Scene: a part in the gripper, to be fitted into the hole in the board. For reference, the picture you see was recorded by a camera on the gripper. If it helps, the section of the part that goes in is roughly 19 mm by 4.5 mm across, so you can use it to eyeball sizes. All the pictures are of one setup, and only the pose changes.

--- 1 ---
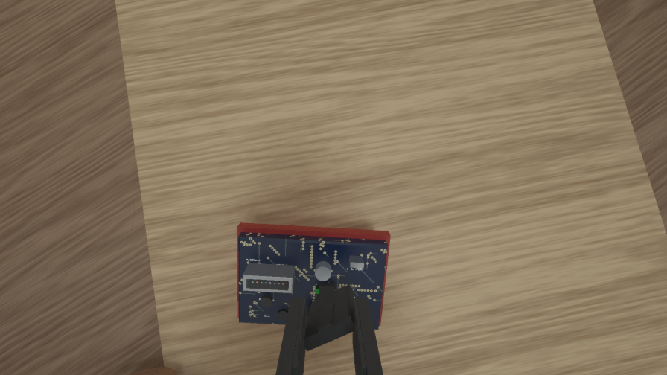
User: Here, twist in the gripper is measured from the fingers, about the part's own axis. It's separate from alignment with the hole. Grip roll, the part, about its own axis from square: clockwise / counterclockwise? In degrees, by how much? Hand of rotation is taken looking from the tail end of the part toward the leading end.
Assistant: 28 deg counterclockwise
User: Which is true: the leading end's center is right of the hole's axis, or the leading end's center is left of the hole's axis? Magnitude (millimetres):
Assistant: 29.8 mm right
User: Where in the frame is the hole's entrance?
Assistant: (267, 284)
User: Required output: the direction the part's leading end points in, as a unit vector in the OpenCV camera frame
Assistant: [0.07, -0.19, 0.98]

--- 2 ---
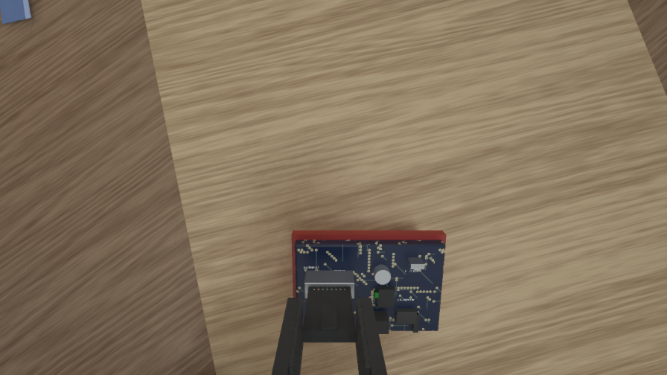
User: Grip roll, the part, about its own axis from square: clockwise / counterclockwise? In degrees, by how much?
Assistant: 0 deg
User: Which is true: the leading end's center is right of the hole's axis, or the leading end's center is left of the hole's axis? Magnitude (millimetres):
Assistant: 0.0 mm
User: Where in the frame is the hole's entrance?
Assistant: (329, 291)
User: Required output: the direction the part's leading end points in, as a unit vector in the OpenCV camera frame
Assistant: [0.00, -0.24, 0.97]

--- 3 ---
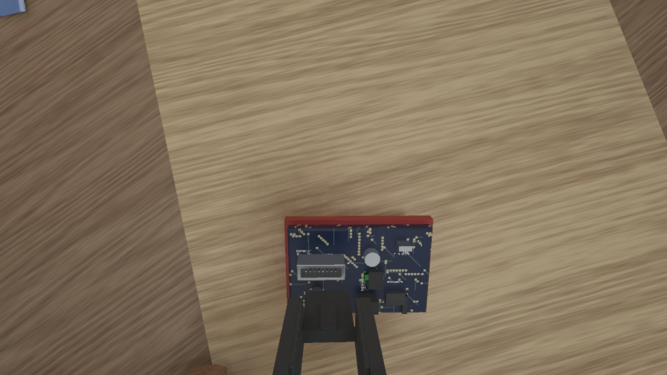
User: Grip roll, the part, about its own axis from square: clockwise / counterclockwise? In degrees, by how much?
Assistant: 0 deg
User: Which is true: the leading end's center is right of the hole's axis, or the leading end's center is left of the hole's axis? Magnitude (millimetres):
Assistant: 2.7 mm right
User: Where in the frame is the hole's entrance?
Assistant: (320, 273)
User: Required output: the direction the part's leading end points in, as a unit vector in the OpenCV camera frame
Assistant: [-0.03, -0.24, 0.97]

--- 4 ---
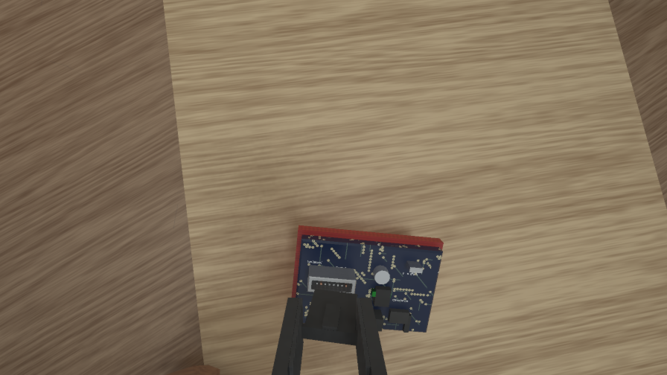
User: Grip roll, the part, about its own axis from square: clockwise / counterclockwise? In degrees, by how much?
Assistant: 4 deg clockwise
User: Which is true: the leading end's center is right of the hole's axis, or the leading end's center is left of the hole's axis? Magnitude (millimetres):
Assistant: 1.4 mm right
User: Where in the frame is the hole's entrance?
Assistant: (331, 286)
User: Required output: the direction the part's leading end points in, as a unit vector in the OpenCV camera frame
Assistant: [0.11, -0.22, 0.97]
